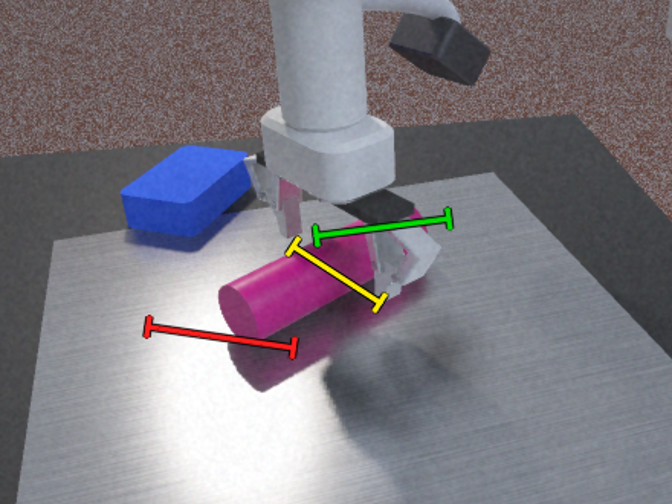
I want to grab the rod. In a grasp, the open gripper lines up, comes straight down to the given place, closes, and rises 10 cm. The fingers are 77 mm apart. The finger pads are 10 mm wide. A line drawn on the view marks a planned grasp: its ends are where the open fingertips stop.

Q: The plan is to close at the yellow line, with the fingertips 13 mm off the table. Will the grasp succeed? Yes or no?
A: Yes
